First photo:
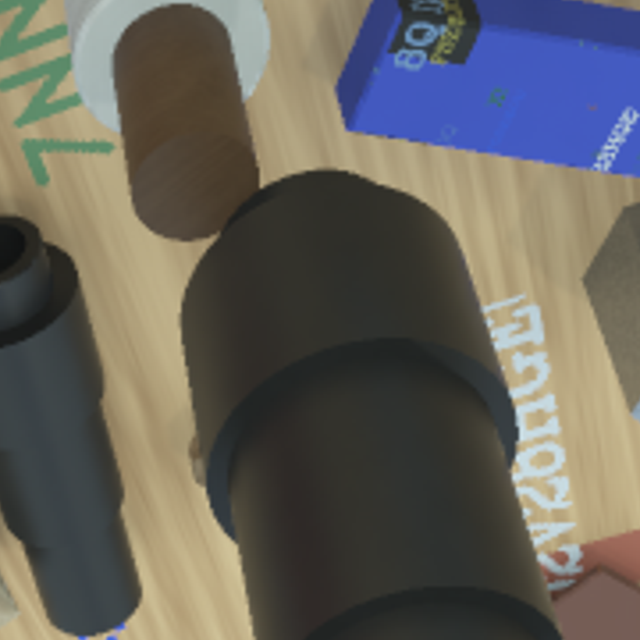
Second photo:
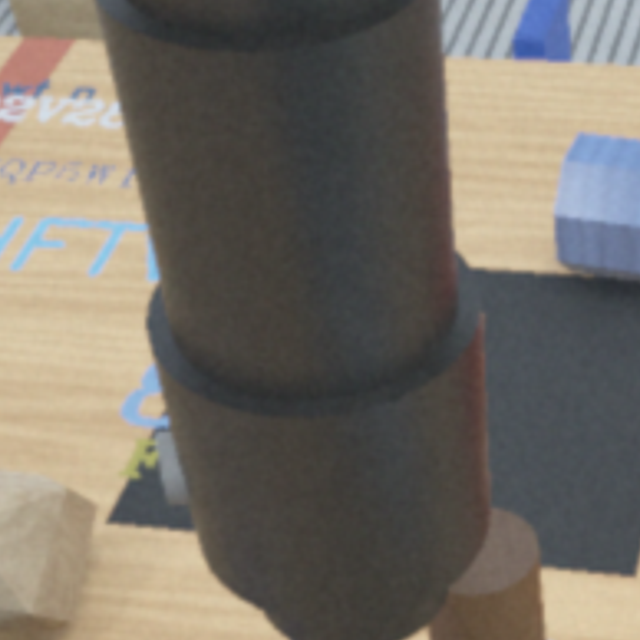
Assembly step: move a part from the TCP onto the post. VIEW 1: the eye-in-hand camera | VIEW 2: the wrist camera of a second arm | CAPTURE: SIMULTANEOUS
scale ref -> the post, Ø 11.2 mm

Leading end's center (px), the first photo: [308, 252]
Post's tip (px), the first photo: [195, 187]
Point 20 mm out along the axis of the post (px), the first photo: [223, 338]
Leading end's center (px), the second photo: [354, 584]
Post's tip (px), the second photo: [476, 550]
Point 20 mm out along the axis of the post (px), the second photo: [453, 368]
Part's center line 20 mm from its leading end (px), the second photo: [328, 403]
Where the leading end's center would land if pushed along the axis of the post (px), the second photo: [357, 600]
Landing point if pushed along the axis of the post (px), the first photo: [305, 237]
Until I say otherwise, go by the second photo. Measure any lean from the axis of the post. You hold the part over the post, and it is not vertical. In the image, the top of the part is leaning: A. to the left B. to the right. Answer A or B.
B
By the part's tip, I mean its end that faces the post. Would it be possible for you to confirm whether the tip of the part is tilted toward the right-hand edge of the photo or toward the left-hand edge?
It is tilted toward the left-hand edge.
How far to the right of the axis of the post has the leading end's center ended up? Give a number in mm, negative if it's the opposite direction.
-11.2
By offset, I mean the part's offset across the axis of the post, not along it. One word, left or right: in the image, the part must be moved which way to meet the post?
right
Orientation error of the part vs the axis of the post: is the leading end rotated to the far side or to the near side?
Far side
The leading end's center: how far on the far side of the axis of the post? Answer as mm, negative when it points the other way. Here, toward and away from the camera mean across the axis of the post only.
-3.9
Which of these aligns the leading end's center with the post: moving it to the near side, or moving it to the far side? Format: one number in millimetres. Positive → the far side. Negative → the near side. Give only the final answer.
3.9
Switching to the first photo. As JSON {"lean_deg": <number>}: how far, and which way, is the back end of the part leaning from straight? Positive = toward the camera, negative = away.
{"lean_deg": 3}
